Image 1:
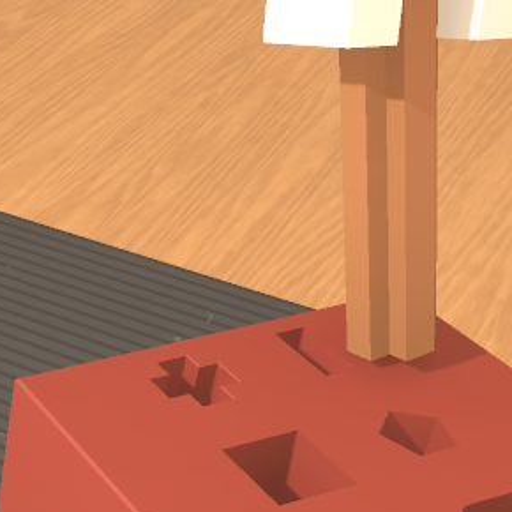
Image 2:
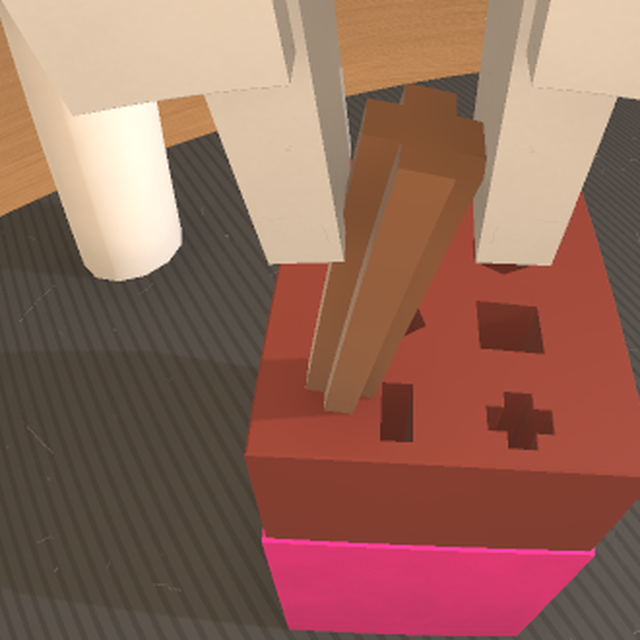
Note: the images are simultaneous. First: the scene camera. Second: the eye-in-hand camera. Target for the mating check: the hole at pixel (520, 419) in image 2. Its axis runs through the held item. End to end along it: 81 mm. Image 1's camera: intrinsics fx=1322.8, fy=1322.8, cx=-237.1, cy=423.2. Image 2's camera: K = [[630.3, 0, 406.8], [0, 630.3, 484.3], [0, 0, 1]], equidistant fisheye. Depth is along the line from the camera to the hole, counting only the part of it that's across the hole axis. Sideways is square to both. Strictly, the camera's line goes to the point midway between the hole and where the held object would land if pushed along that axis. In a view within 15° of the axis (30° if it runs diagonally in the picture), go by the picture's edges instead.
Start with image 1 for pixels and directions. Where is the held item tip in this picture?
[391, 343]
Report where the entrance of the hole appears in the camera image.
[194, 379]
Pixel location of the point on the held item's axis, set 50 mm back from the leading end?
[388, 105]
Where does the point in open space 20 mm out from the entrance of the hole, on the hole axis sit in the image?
[214, 294]
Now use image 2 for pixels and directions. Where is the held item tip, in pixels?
[341, 380]
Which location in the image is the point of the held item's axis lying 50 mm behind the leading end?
[381, 261]
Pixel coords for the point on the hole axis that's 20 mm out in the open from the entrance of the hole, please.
[542, 367]
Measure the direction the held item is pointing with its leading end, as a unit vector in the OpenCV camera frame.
[-0.22, 0.23, 0.95]
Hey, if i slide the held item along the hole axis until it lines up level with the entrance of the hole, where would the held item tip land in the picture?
[341, 386]
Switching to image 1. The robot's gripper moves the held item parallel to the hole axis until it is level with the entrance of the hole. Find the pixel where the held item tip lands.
[388, 353]
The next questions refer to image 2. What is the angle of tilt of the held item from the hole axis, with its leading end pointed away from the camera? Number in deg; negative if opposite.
12
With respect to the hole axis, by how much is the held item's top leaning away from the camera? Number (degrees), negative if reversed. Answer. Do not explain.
-12
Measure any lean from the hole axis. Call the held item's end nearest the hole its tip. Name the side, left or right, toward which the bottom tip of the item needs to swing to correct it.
right
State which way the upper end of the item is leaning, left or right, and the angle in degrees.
Right, 10 degrees
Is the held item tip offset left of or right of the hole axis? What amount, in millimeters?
left, 43 mm
